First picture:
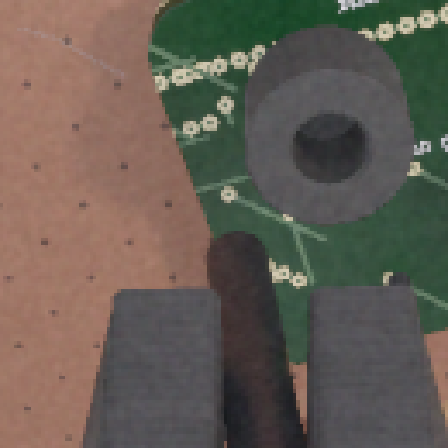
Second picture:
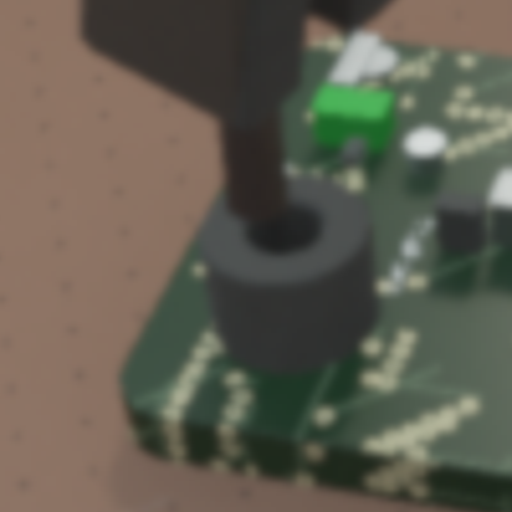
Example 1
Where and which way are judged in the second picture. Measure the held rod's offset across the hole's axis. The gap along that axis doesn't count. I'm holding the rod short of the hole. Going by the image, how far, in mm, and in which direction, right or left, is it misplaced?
3 mm, left
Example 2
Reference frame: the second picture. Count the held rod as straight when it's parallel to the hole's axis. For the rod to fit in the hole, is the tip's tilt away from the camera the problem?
No
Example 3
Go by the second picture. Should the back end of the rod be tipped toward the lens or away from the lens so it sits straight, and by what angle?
Toward the lens, 5°
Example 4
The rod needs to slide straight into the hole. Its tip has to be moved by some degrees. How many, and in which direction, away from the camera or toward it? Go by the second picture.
5 degrees, away from the camera.
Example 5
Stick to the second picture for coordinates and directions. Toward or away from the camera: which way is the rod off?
Toward the camera
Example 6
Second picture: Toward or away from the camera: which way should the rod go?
Away from the camera
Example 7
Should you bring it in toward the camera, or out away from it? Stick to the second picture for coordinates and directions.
Out away from it
